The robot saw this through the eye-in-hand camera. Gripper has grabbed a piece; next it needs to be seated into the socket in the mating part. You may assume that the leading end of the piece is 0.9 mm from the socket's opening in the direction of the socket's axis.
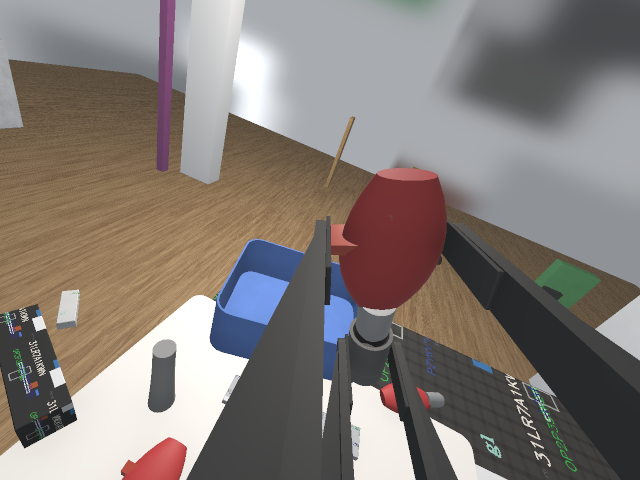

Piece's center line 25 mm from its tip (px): [377, 303]
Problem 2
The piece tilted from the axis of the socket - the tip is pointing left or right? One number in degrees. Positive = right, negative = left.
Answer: 0
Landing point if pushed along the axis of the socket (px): [371, 331]
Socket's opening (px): [371, 331]
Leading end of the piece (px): [371, 330]
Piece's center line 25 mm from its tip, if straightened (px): [378, 299]
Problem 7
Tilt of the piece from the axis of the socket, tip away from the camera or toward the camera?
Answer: Away
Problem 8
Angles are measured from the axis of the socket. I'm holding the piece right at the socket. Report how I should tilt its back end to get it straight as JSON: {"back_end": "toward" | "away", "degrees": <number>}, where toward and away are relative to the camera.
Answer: {"back_end": "away", "degrees": 6}
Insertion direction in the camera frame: [-0.04, 0.83, 0.55]
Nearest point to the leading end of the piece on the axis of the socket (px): [371, 330]
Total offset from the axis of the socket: 0.0 mm
